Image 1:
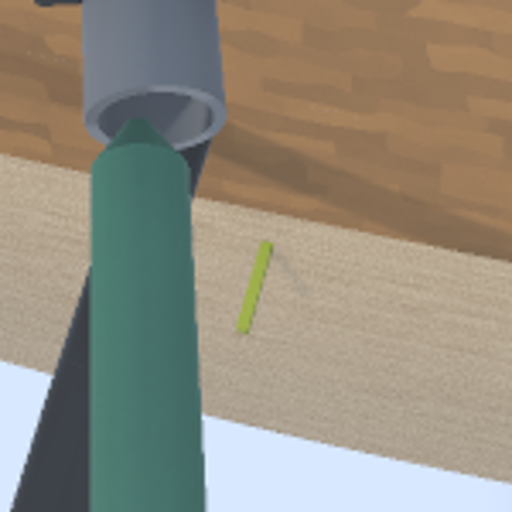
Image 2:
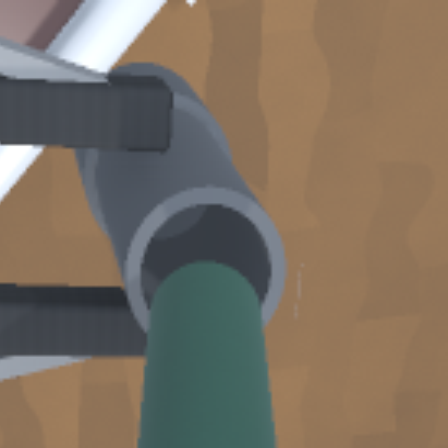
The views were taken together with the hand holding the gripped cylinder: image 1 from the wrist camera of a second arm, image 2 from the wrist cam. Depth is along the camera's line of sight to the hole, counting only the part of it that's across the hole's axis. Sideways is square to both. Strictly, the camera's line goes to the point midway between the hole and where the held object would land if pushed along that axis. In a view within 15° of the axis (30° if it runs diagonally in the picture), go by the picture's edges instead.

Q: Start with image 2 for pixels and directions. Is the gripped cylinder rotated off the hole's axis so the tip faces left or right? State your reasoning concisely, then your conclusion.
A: Tip at [205, 297]
30 mm back along its center line: [206, 405]
If it were straight, that would be at [251, 399]
The difference has a component of 43.5 px left
At about 10.59 px/mm, that's 43.5 / 10.59 = 4.1 mm
Its tail end leans asin(4.1 / 30) = 8° that way, so its tip points right
Final answer: Right
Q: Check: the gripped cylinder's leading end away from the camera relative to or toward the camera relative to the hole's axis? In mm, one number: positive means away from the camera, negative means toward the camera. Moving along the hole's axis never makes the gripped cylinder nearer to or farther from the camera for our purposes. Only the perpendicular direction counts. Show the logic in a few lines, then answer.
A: Image 2: tip at [205, 297], hole at [206, 275]
Image 1: tip at [138, 123], hole at [155, 120]
Let g be the gap along the axis, d the offset away from image 2's camera, and s the offset to the right in image 2
s ≈ -1.1 mm
In image 2 it looks 2.0 mm out along the axis: 0.32 g + 0.95 d + 0.01 s = 2.0
In image 1 it looks 0.3 mm out along the axis: 0.88 g + 0.22 d + 0.41 s = 0.3
Solving: g = 0.4 mm, d = 2.0 mm
Final answer: 2.0
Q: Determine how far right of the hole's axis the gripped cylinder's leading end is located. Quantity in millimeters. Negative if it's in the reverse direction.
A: -1.1
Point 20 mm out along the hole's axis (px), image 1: [164, 265]
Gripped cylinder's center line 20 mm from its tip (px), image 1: [141, 258]
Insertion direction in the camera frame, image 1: [-0.05, -0.87, 0.49]
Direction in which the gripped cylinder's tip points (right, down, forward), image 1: [-0.03, -0.79, 0.61]
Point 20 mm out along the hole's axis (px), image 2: [235, 337]
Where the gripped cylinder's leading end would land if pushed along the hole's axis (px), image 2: [204, 296]
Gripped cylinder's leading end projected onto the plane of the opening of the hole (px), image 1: [138, 121]
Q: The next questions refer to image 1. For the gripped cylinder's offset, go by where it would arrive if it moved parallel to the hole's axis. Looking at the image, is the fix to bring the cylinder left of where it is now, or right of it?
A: The fix is to bring it right.
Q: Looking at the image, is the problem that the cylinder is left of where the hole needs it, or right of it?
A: It's left of it.
